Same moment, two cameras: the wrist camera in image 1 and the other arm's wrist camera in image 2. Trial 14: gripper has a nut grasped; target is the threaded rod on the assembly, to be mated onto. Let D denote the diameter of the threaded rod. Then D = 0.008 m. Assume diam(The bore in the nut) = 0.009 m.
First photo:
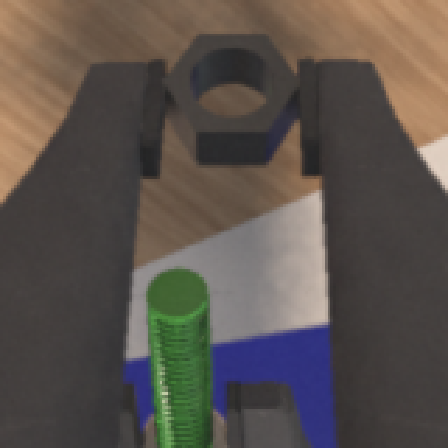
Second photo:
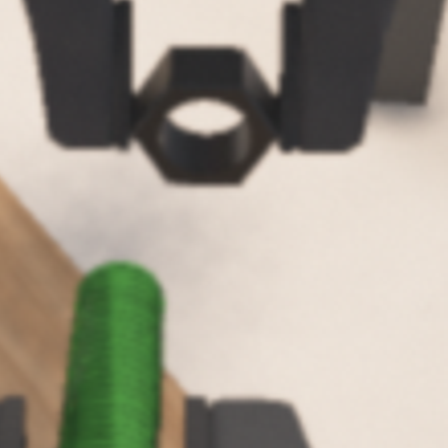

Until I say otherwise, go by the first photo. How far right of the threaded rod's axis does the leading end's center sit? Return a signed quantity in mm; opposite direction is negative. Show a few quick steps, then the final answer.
Leading end at (232, 117), threaded rod at (177, 292)
Gap along the axis ≈ 29.2 mm
Pushed straight on, it lands at (235, 292)
Its miss has a component of 58.0 px right
Scale that way ≈ 8.22 px/mm
Offset = 58.0 / 8.22 = 7.1 mm
So: 7.1

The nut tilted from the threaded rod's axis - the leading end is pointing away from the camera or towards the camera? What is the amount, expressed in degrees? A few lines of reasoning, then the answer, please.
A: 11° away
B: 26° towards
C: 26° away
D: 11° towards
If it were straight, the nut would be seen about 45° from end-on
It's seen about 34° from end-on
Its back end leans 45 - 34 = 11° towards the camera, so its leading end points away from the camera
So: A
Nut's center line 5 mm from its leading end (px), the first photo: (231, 91)
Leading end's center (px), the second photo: (205, 138)
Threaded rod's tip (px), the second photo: (120, 297)
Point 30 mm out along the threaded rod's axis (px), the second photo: (133, 134)
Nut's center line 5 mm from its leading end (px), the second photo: (205, 107)
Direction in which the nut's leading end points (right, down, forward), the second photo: [-0.04, 0.59, -0.80]
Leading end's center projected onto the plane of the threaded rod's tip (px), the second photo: (203, 298)

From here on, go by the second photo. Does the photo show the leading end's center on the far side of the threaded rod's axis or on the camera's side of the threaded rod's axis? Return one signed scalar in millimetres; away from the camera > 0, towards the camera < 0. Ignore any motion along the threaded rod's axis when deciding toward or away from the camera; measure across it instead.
-0.3
